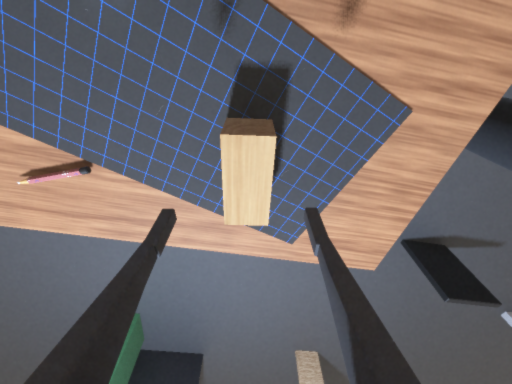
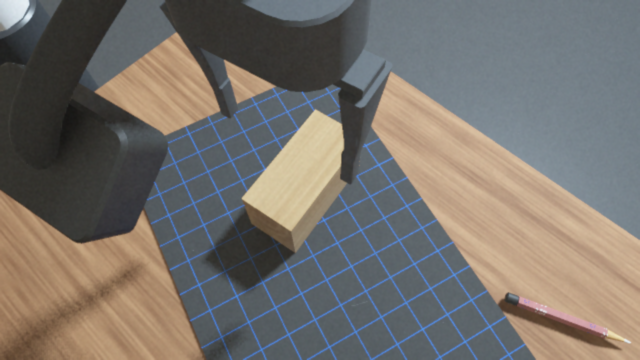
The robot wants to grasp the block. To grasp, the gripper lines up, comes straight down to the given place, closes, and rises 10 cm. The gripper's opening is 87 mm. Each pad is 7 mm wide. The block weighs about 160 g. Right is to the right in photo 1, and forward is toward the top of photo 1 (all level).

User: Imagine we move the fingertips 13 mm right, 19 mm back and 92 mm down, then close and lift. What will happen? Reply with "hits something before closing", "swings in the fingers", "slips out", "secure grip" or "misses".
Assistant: secure grip

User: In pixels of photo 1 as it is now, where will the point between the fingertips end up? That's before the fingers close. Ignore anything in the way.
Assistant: (257, 173)

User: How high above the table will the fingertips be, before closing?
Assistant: 28 mm
